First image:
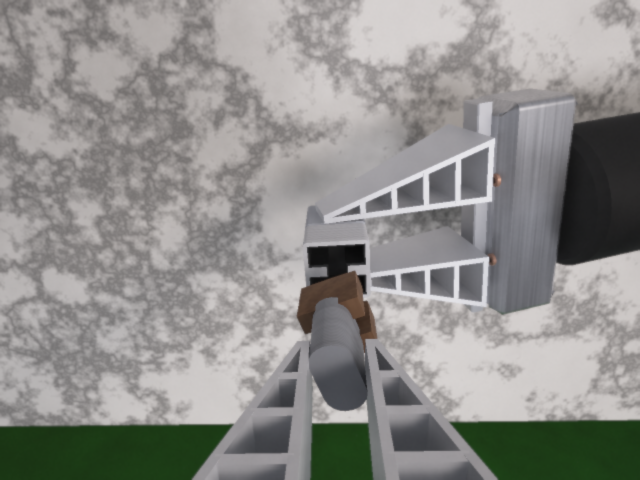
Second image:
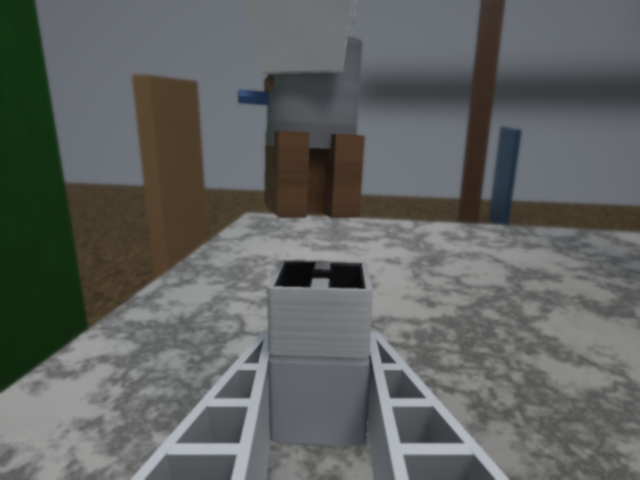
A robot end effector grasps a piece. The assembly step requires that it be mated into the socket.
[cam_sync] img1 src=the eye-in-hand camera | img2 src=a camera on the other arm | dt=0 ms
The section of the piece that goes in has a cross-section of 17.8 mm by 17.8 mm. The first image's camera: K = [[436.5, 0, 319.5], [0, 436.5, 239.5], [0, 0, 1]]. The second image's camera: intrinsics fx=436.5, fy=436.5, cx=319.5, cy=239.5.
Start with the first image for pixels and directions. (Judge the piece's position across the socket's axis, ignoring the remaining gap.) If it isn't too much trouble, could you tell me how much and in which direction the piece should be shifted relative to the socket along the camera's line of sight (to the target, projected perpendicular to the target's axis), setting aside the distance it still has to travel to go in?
3.1 mm toward the camera

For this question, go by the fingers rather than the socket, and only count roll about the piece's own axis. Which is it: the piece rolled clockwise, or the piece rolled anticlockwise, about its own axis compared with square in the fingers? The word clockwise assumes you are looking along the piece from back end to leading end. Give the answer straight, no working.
anticlockwise

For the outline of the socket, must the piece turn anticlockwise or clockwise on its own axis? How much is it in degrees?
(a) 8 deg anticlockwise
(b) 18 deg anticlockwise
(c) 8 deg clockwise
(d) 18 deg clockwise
d

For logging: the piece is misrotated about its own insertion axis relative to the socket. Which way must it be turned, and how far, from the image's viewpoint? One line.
clockwise 18 degrees

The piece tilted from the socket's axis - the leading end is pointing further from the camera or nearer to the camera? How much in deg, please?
further, 2 deg

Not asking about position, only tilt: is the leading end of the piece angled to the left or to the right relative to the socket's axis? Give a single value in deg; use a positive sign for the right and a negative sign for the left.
1
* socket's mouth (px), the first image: (337, 271)
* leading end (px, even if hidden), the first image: (338, 301)
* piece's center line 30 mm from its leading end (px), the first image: (338, 362)
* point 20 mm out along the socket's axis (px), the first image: (338, 302)
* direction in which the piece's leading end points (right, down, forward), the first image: [0.04, -0.38, 0.92]
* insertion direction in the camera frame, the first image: [0.02, -0.41, 0.91]
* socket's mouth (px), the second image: (321, 273)
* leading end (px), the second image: (308, 211)
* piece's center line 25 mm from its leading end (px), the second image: (313, 96)
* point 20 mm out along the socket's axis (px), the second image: (322, 188)
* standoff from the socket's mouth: 14.6 mm
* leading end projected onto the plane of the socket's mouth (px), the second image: (308, 273)
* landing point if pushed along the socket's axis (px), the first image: (337, 278)
